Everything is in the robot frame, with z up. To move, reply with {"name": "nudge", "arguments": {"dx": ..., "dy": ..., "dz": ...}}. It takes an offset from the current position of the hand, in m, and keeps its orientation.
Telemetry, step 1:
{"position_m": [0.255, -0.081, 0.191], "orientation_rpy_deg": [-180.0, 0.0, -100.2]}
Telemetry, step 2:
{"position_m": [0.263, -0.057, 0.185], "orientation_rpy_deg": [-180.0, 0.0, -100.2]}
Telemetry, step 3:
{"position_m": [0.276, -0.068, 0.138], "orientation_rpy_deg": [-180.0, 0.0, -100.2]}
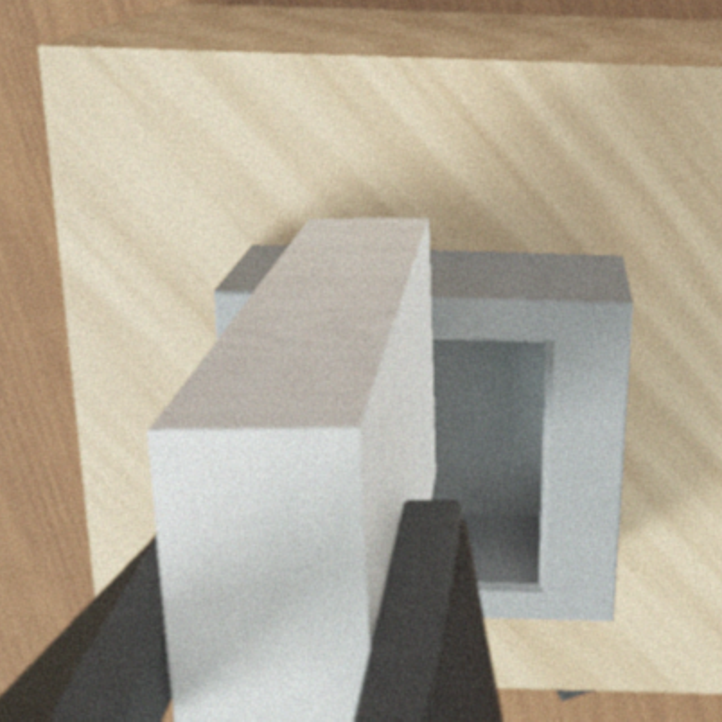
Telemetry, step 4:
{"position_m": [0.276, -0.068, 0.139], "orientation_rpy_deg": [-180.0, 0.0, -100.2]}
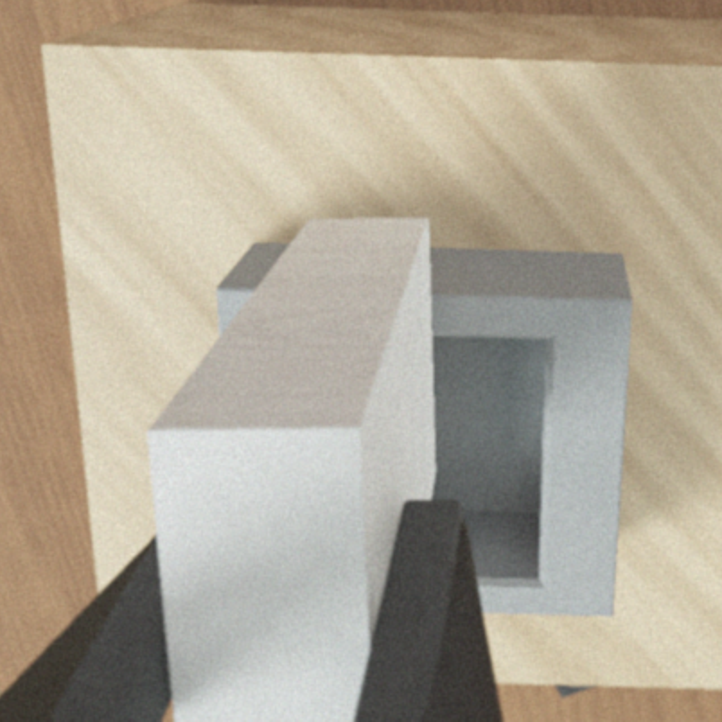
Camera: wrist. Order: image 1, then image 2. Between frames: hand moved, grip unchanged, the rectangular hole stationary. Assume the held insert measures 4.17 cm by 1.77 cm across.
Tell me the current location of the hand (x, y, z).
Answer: [0.276, -0.068, 0.139]
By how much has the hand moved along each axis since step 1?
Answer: [0.021, 0.013, -0.052]
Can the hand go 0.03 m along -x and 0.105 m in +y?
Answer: {"name": "nudge", "arguments": {"dx": -0.030, "dy": 0.105, "dz": 0.000}}
